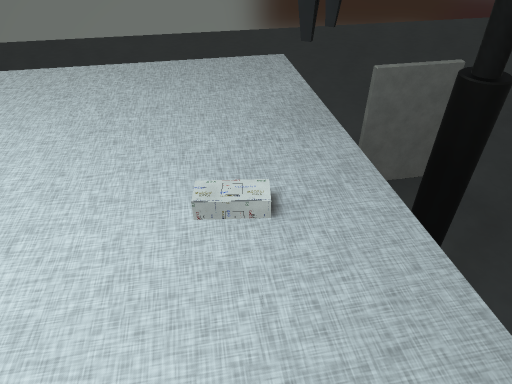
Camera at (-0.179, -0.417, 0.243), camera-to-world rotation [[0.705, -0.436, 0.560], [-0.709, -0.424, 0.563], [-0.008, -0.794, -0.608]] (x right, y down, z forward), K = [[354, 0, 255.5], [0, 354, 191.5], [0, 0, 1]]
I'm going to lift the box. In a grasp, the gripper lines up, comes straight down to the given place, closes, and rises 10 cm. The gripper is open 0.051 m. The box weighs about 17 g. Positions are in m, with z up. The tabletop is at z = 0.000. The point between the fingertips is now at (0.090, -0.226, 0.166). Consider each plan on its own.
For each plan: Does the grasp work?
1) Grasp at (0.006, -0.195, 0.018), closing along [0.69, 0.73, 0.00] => Yes.
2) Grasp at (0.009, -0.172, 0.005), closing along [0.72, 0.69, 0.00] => No.
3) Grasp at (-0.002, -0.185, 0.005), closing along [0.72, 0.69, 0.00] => Yes.
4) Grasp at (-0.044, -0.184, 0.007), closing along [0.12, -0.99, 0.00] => No.
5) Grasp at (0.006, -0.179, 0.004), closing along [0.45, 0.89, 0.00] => No.
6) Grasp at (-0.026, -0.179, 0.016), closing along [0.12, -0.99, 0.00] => No.
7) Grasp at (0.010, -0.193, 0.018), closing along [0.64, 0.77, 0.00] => Yes.
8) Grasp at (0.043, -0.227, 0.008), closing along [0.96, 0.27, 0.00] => No.
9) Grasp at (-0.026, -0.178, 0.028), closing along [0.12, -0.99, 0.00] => No.
